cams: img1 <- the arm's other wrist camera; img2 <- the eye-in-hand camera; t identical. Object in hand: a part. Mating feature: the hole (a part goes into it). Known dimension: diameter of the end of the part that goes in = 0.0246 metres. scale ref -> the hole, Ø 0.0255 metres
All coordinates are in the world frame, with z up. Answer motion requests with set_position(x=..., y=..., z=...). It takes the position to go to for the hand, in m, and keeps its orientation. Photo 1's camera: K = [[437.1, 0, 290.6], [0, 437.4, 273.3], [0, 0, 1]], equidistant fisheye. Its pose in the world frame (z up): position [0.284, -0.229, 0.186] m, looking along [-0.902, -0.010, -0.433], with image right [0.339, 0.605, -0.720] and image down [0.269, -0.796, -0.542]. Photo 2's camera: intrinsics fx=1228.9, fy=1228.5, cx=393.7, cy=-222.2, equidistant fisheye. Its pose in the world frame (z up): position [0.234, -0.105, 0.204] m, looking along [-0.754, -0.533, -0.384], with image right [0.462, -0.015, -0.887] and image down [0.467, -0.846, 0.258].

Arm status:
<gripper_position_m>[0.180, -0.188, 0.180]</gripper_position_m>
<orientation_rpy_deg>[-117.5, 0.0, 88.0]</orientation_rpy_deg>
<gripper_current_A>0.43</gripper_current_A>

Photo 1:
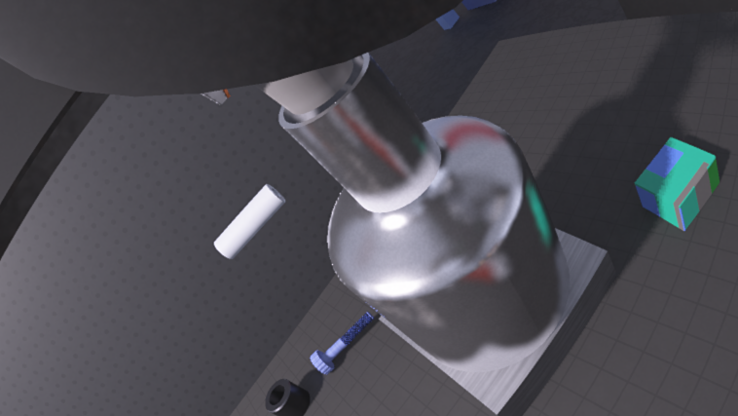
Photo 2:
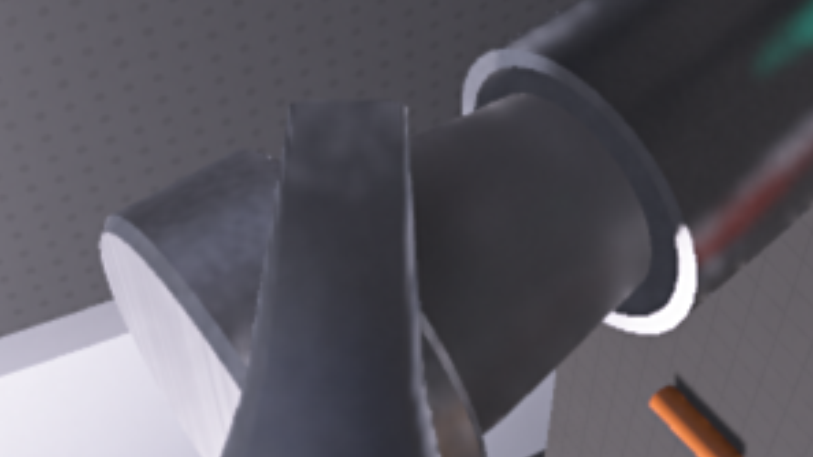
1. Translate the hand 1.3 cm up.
set_position(x=0.180, y=-0.188, z=0.193)

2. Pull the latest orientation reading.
[-117.5, 0.0, 88.0]
